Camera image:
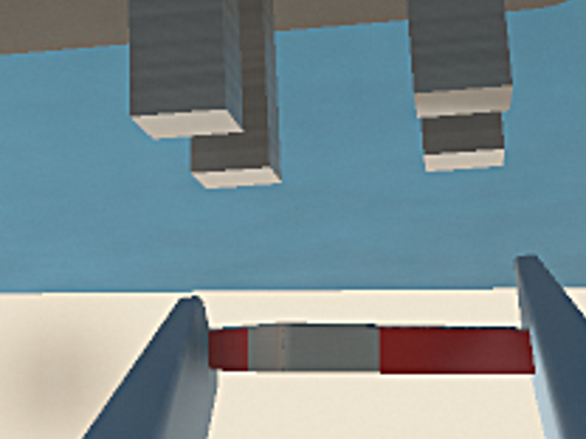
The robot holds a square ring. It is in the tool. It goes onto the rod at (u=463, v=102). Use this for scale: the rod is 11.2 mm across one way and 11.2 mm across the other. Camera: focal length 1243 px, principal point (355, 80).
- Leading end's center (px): (363, 328)
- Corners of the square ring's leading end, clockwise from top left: (203, 328), (279, 322), (543, 327), (428, 332)
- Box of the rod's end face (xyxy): [413, 85, 512, 117]
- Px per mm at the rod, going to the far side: 2.2
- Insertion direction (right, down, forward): [-0.06, -0.96, 0.28]
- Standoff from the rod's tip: 25.7 mm
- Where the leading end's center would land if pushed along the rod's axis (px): (349, 102)
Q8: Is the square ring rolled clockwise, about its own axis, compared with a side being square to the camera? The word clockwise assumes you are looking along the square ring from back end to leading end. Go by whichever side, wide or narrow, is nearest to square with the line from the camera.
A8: Yes
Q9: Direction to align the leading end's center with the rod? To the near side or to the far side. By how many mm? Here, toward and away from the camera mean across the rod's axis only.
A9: 3.8 mm to the far side
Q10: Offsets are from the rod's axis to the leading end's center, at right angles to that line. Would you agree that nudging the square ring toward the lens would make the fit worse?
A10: Yes
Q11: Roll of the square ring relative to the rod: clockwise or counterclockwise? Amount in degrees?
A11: 26 degrees clockwise
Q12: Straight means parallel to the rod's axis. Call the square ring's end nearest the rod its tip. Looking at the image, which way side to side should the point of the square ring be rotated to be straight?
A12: Left
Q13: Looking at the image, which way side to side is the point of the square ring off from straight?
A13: Right
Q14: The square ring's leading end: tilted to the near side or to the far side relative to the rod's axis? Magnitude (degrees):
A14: 3 degrees to the near side
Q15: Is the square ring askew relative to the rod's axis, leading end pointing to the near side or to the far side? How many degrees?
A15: 3 degrees to the near side
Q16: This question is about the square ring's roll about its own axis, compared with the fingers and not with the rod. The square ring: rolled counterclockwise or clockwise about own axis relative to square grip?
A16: Clockwise
